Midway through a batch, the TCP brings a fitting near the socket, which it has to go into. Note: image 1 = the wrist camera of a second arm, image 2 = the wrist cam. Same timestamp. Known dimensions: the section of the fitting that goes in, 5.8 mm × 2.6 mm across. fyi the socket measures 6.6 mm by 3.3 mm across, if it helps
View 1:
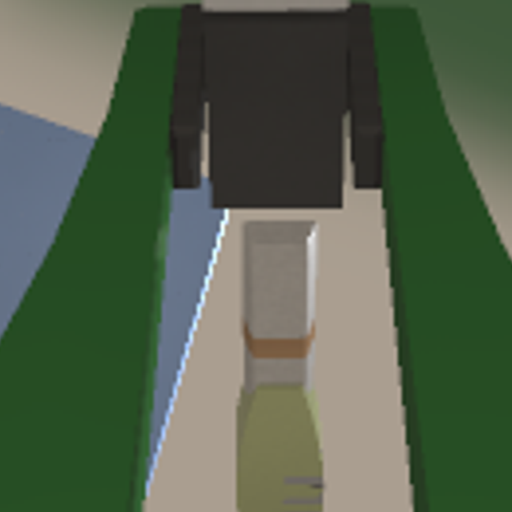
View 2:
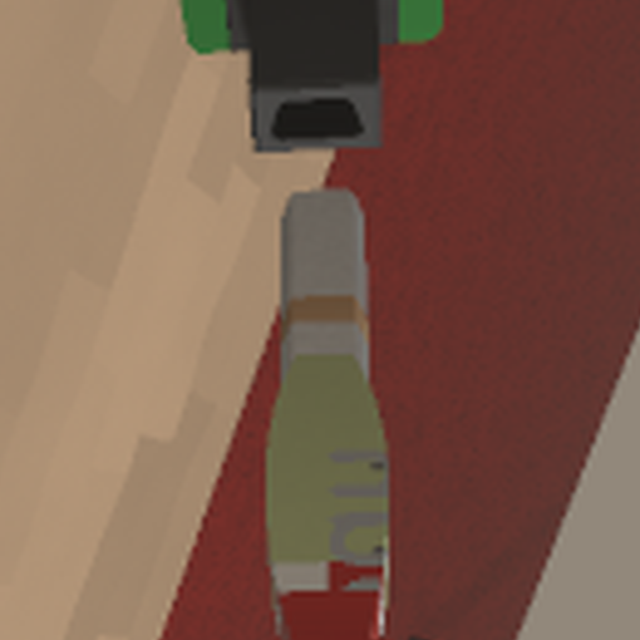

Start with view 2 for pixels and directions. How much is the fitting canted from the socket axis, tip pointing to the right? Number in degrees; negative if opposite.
0.3

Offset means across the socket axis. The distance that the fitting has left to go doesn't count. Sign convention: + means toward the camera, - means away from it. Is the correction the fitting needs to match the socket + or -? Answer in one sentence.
The correction is +.

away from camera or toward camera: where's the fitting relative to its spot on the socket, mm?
away from camera, 1.7 mm
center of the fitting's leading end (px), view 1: [279, 232]
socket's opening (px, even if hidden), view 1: [276, 181]
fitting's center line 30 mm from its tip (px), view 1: [278, 476]
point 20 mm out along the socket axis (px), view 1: [277, 364]
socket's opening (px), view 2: [316, 119]
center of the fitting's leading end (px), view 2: [322, 204]
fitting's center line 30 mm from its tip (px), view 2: [328, 538]
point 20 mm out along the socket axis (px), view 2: [320, 319]
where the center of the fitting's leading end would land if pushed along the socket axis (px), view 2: [320, 138]
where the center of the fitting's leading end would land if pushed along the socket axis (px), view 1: [279, 165]

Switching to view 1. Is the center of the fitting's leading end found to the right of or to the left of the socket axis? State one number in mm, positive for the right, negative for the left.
0.2

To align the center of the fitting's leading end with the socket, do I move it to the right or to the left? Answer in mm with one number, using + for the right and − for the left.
-0.2
